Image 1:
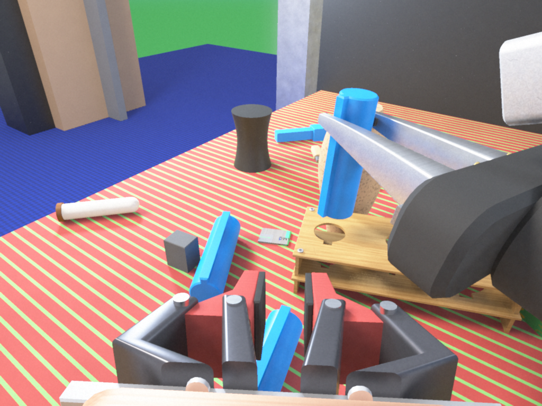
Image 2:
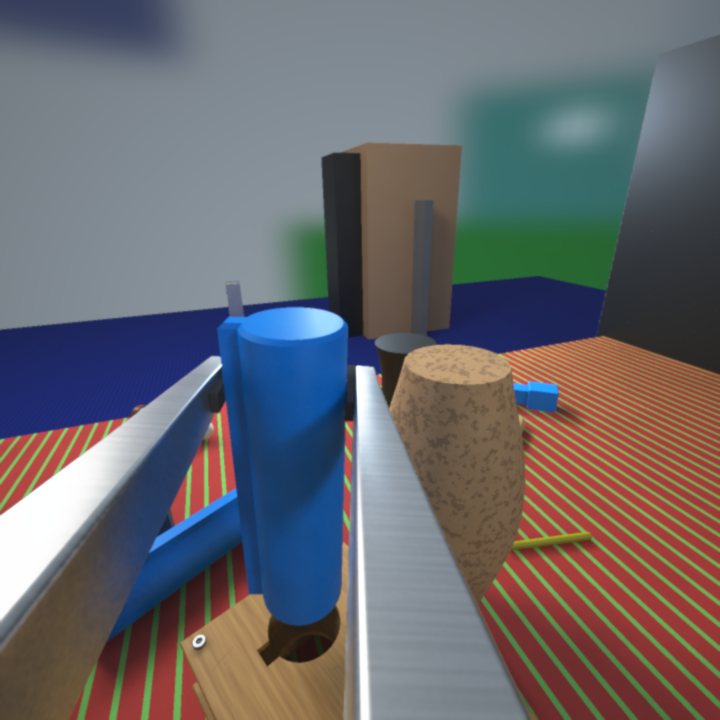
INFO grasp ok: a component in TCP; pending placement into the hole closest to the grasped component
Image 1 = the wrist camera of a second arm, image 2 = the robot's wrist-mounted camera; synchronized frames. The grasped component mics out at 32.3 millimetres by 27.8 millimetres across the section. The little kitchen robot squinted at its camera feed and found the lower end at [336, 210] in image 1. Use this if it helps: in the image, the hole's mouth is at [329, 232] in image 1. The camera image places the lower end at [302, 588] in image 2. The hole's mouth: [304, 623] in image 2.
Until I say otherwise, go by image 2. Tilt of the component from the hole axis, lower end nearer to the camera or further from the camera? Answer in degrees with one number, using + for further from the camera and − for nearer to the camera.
3
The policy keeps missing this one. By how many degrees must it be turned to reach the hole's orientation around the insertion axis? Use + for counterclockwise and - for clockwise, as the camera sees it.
42°
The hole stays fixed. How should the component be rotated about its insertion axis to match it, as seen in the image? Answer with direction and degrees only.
counterclockwise 42 degrees
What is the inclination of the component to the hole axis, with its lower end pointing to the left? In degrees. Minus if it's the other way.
3
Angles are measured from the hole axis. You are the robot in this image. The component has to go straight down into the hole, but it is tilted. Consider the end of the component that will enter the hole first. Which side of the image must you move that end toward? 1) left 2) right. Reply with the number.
2
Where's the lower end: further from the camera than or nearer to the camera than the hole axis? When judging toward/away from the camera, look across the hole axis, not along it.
nearer
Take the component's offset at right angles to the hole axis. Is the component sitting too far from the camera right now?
No
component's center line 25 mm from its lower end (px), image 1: [341, 185]
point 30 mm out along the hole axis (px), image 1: [333, 203]
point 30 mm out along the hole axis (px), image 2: [298, 567]
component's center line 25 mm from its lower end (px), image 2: [301, 537]
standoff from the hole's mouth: 2.35 cm
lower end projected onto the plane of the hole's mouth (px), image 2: [307, 631]
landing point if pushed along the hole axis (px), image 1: [333, 233]
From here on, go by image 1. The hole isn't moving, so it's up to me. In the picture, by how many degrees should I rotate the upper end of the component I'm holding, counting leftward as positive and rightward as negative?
3°
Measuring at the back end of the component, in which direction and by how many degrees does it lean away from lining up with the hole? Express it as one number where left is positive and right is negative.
-3°
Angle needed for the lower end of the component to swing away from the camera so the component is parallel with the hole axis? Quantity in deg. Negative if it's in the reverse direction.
1
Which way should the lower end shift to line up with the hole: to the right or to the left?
left
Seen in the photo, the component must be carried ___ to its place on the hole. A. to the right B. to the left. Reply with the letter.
B
